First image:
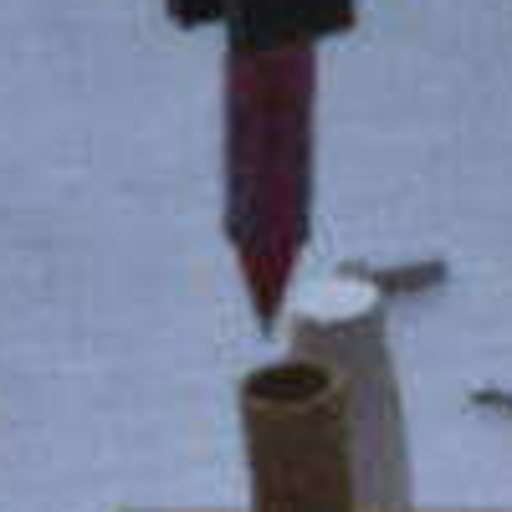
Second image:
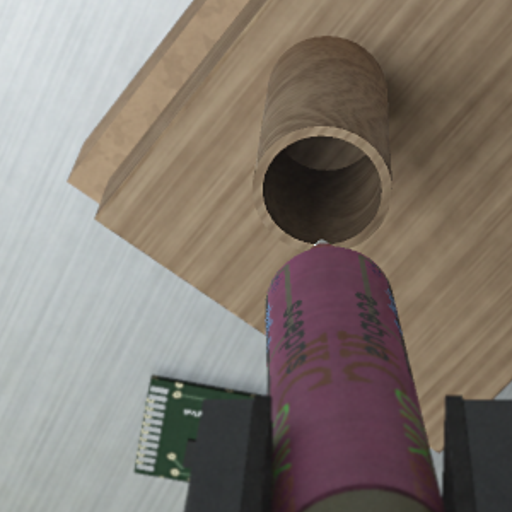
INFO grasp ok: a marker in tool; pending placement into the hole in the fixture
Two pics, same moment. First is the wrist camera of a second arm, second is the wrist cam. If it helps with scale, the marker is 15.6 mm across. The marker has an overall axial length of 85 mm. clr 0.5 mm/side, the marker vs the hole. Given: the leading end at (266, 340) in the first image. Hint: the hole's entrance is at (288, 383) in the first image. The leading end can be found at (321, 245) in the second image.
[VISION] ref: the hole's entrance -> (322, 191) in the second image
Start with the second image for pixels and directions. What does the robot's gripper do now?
Tilt the marker's rear end 4° left and 6° to the far side, pivoting on its leading end. Shift the marker 3 mm to the near side. Then guide it straight in.
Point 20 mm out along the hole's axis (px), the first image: (276, 285)
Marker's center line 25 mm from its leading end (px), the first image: (268, 213)
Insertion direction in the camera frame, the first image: [0.11, 0.90, 0.41]
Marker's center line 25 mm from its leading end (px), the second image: (331, 320)
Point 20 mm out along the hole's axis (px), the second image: (318, 256)
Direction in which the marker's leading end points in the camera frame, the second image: [-0.07, -0.38, 0.92]
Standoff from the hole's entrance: 10 mm
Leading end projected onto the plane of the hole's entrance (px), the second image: (323, 213)
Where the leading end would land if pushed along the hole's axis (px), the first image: (272, 389)

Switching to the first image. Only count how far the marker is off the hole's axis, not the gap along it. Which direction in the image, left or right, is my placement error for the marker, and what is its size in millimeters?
Left, 3 mm

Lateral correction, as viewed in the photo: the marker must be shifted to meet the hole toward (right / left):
Right
